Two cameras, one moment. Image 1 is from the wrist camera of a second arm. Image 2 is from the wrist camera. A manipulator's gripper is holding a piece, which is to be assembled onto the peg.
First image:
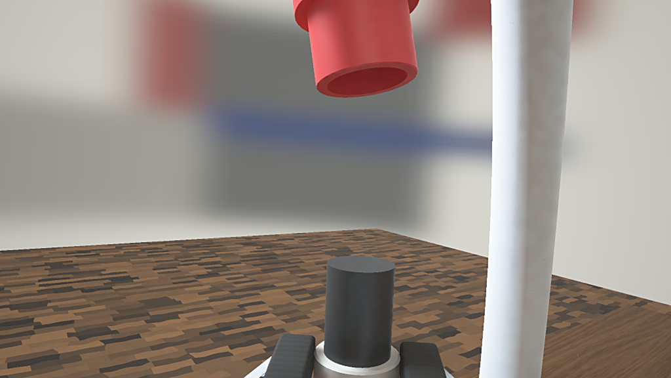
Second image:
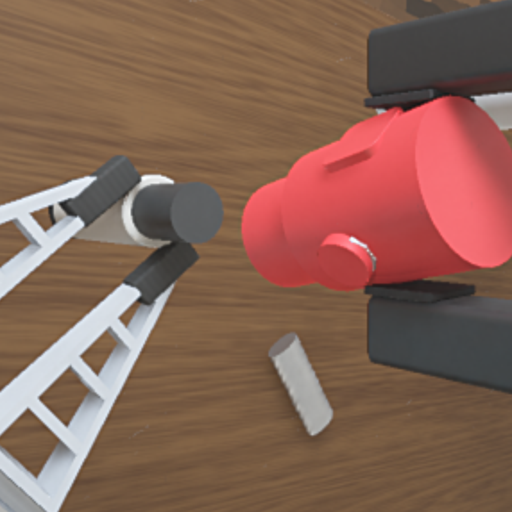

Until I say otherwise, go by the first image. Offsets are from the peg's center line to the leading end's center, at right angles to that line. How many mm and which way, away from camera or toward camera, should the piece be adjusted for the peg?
7.4 mm away from the camera.
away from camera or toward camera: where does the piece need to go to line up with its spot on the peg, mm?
away from camera, 7.4 mm
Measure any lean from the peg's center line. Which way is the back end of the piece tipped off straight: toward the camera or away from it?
The back end is tipped away from the camera.
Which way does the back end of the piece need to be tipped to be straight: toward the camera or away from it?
The back end needs to be tipped toward the camera.
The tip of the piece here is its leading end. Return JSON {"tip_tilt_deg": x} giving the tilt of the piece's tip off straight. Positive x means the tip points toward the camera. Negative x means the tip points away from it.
{"tip_tilt_deg": 8}
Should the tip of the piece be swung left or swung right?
It should be swung left.
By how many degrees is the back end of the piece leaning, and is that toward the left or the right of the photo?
10°, toward the left.
